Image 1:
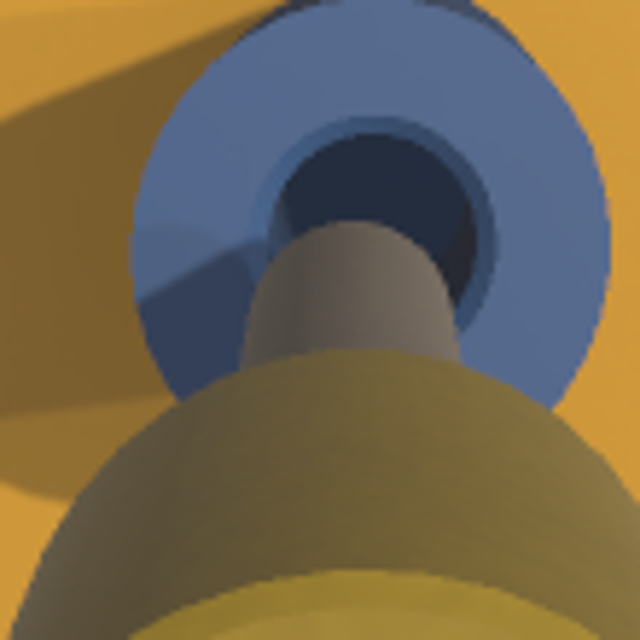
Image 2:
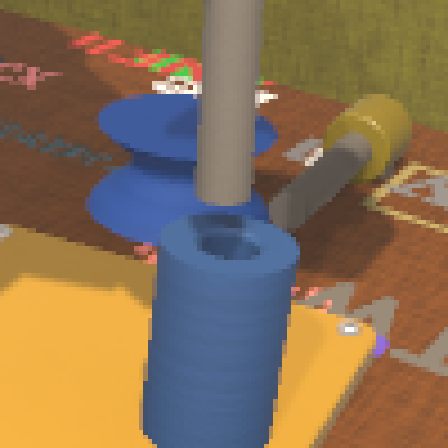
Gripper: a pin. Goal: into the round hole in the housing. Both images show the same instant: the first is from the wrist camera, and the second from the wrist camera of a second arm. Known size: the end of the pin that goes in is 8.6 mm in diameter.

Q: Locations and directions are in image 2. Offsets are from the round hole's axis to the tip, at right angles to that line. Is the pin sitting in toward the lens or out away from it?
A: out

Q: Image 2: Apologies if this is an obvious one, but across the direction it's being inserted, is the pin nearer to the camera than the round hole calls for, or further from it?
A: further

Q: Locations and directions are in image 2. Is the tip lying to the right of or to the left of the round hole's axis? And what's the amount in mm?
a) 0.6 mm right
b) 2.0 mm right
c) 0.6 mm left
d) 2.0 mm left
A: d

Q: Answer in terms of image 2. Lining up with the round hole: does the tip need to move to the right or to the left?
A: Right
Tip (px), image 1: [350, 327]
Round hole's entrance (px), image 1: [372, 244]
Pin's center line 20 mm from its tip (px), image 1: [350, 450]
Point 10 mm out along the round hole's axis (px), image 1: [369, 276]
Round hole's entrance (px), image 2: [229, 243]
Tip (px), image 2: [222, 194]
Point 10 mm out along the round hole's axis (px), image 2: [237, 183]
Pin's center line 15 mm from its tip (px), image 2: [228, 101]
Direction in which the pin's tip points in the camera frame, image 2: [0.01, 0.89, 0.45]
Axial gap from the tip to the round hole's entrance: 7.3 mm
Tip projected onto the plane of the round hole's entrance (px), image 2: [217, 237]
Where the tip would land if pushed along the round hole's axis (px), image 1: [353, 300]

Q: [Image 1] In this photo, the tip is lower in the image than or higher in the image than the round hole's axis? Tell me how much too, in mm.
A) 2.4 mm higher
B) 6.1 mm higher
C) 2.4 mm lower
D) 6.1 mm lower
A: C

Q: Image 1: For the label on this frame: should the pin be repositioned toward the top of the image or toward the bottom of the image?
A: Top
